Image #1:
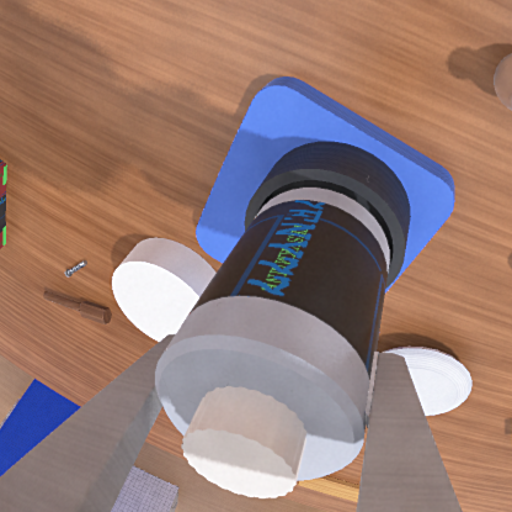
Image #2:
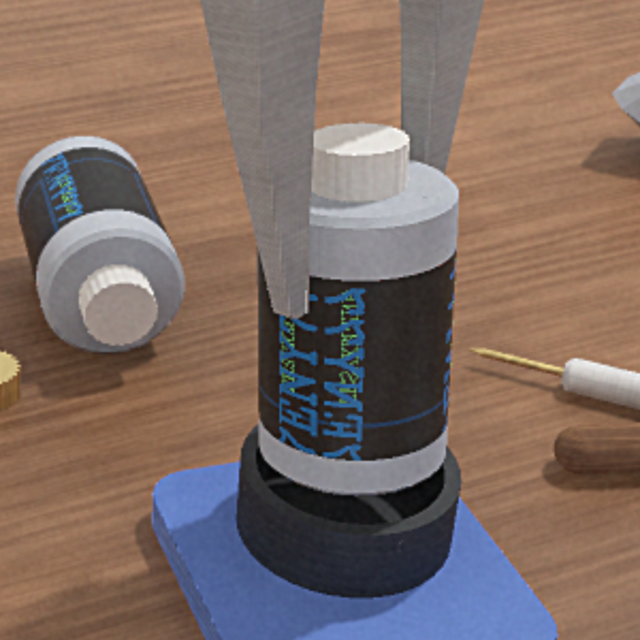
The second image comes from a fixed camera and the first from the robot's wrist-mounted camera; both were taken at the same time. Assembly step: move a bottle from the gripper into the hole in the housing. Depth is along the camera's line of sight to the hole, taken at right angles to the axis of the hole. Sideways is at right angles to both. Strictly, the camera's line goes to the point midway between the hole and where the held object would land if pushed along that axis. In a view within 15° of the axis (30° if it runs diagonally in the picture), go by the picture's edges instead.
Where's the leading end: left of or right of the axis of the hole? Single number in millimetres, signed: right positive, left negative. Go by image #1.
0.0

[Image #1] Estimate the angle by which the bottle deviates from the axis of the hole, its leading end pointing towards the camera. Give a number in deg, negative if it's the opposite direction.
-7.1

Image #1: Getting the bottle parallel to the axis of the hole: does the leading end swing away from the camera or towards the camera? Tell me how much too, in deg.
towards, 7.1°
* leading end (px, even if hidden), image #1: (319, 250)
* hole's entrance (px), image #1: (322, 242)
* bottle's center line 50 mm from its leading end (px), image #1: (281, 347)
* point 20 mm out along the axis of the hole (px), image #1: (308, 279)
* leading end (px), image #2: (351, 450)
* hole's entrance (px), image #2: (349, 464)
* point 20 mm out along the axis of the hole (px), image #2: (356, 404)
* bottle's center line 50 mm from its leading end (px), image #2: (354, 282)
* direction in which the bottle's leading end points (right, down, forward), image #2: [0.08, 0.91, 0.40]
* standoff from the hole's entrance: 4.7 mm
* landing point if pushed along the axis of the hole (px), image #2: (349, 464)
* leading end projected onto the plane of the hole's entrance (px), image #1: (322, 242)
